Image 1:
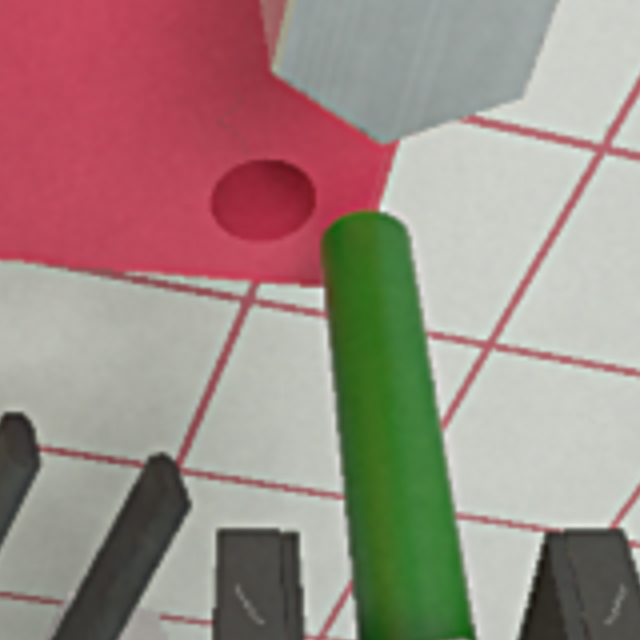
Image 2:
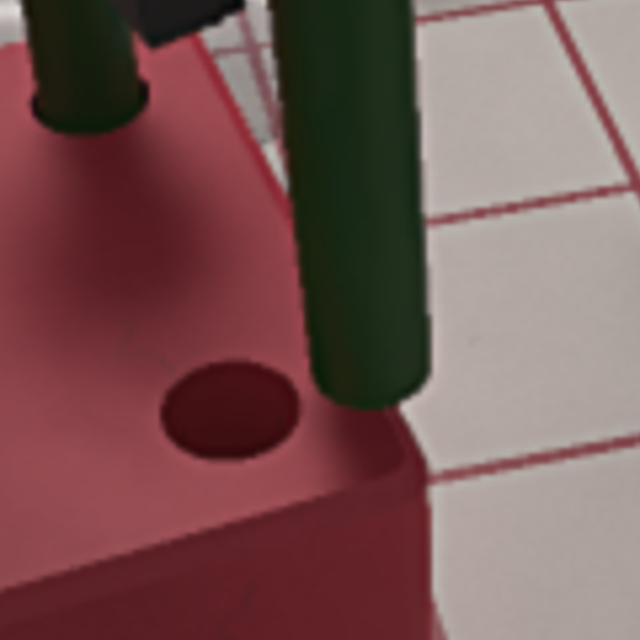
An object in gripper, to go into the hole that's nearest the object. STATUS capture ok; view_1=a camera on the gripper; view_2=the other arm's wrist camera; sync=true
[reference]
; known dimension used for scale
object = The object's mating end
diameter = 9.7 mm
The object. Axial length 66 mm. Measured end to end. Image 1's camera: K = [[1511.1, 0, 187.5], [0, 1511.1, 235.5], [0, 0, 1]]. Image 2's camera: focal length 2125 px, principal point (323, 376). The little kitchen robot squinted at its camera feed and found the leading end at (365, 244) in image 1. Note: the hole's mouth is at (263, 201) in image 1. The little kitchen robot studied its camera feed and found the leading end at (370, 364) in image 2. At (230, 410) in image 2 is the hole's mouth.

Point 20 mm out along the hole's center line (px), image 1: (280, 334)
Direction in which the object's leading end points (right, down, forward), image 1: [0.00, -0.67, 0.75]
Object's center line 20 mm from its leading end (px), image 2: (355, 173)
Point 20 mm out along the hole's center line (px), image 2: (208, 216)
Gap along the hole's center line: 2.9 mm
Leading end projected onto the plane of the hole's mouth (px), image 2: (372, 390)
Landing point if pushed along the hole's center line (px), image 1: (361, 226)
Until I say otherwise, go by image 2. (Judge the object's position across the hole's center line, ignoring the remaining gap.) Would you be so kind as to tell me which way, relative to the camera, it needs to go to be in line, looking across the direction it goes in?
Toward the camera
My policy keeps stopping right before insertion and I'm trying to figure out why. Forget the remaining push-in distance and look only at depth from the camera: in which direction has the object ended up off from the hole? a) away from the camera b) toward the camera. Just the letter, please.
a
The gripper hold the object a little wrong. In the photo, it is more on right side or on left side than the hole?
Right side
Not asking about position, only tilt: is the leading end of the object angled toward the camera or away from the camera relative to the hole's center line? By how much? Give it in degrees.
2.5° away
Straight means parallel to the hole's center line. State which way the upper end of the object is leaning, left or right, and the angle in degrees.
Left, 1.6 degrees
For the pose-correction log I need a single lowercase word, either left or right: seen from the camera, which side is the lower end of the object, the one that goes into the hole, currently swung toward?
right
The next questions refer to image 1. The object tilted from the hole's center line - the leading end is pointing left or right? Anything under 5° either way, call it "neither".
neither
